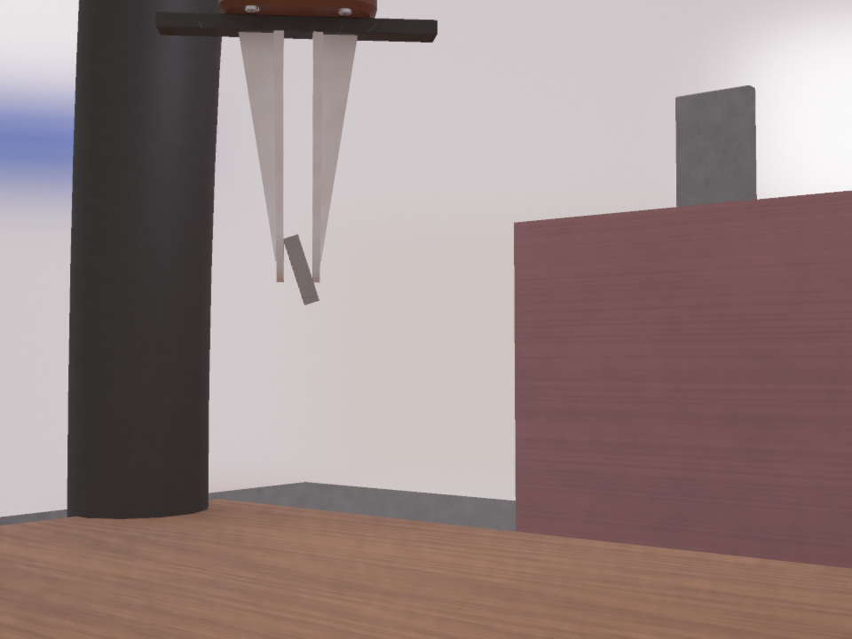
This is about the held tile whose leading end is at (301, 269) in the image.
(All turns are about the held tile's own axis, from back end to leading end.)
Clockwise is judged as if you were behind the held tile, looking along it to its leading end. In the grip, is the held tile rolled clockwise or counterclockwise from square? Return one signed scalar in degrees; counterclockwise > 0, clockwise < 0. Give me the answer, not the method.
-18.0
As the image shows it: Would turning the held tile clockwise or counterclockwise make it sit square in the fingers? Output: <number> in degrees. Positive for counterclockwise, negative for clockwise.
-18.0
